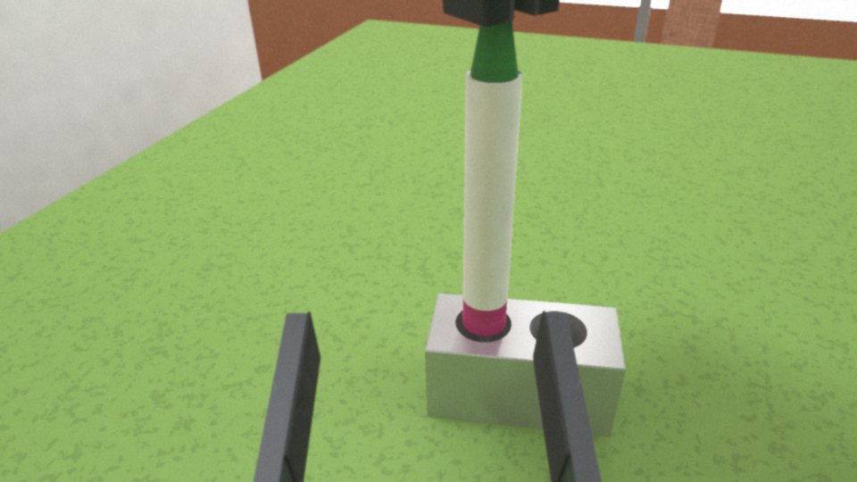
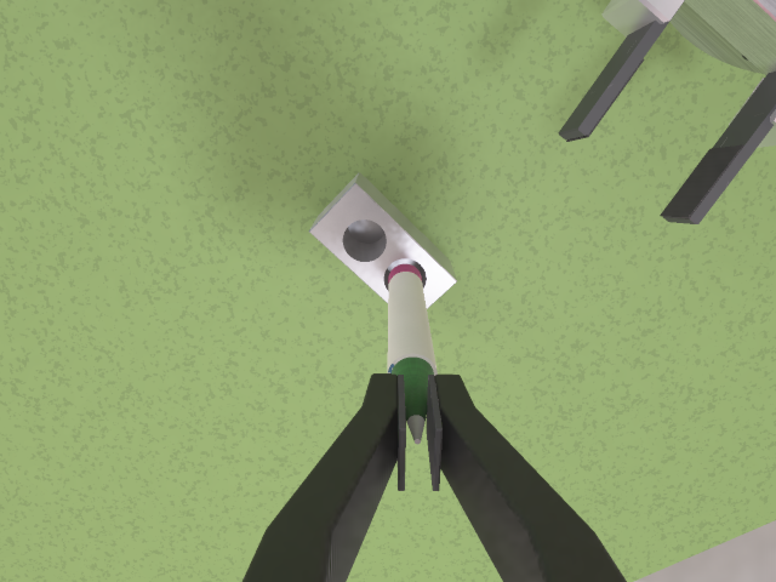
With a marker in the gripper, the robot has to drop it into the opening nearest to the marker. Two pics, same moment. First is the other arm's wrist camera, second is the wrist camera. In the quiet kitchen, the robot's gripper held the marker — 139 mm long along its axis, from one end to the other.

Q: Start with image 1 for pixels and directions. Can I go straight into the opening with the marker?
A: Yes. It's lined up and straight, so push it straight in.
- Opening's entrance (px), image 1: (483, 322)
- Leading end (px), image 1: (484, 322)
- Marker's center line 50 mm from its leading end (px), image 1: (488, 217)
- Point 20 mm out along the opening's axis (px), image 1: (485, 283)
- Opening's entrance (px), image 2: (405, 279)
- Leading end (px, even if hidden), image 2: (404, 278)
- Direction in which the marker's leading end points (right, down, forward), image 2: [0.00, -0.35, 0.94]
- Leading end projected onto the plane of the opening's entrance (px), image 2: (404, 278)
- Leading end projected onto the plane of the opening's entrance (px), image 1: (484, 322)
